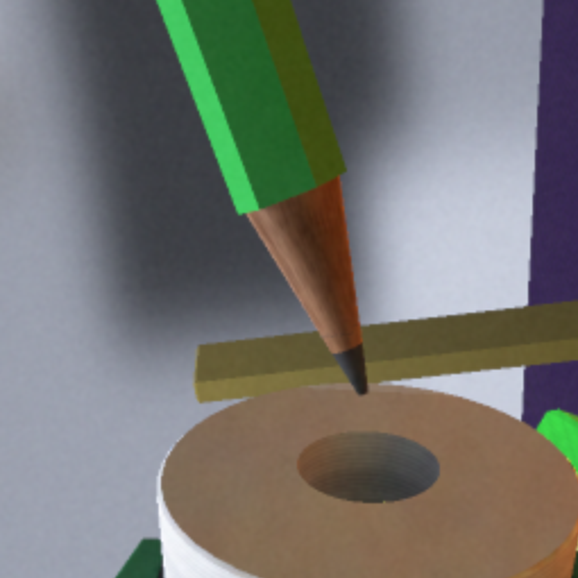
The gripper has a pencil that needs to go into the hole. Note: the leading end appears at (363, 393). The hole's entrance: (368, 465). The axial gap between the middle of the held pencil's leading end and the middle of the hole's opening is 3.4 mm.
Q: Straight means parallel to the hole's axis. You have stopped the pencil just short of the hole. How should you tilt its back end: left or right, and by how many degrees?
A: Right, 22°
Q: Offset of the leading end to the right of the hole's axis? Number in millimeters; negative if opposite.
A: -0.8
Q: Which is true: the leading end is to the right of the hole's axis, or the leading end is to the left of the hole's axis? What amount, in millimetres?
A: 0.8 mm left
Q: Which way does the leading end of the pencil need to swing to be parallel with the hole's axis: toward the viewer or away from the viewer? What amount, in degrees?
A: 9° away
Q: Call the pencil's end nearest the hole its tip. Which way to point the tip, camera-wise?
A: Away from the camera.
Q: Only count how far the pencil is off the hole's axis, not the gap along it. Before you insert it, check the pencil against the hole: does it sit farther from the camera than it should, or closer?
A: Farther
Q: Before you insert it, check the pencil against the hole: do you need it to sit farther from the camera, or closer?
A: Closer
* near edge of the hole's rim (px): (366, 502)
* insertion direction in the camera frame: [0.00, 0.82, 0.57]
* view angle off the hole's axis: 60°
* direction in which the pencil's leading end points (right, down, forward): [0.35, 0.85, 0.38]
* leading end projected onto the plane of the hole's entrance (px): (361, 425)
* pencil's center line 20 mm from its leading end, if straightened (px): (374, 178)
